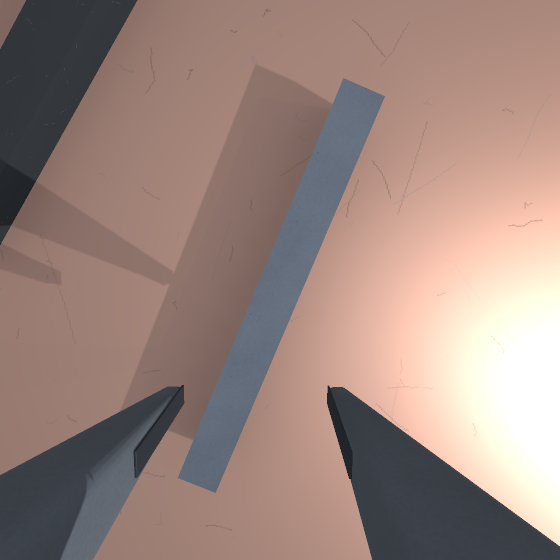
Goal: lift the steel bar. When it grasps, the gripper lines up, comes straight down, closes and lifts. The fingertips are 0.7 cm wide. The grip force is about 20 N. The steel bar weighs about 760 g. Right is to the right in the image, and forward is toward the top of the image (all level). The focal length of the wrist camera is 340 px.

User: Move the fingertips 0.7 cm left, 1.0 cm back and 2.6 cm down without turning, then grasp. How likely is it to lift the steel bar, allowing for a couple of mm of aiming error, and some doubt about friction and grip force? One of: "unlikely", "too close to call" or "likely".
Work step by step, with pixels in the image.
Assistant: Open fingertips: [184, 390] and [300, 390]
Their height above the table: 3.2 cm
Way in: clear.
Between the pads: nothing. They close 0.2 cm short of it.
Answer: unlikely

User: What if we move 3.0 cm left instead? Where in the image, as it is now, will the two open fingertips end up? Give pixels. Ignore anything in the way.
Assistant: [96, 394] and [238, 394]

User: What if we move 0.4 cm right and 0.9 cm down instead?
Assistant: [203, 383] and [335, 383]

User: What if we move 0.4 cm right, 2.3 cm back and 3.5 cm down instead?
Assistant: [215, 411] and [324, 411]
